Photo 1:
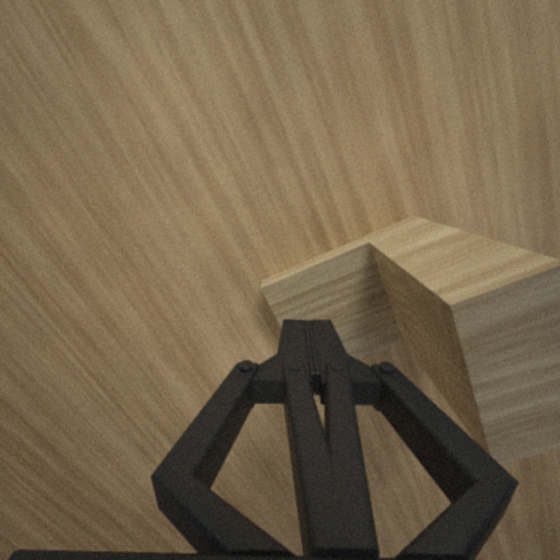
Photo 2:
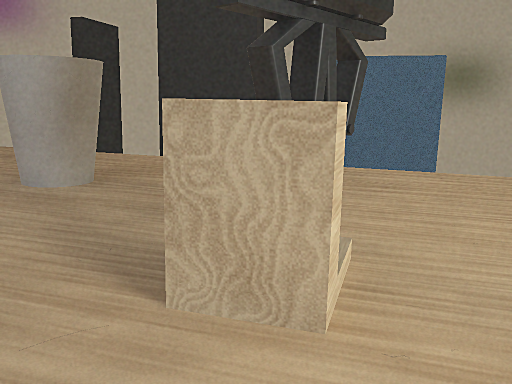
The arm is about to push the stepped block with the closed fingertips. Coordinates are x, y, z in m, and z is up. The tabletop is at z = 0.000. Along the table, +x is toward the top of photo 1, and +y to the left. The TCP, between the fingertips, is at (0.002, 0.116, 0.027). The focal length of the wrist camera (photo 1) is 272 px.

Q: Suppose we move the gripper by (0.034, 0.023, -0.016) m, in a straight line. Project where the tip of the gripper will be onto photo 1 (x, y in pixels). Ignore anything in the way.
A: (254, 242)

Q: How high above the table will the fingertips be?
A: 0.012 m

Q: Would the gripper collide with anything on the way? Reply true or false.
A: false

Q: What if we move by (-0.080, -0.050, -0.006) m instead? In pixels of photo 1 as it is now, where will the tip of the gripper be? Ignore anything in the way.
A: (391, 449)
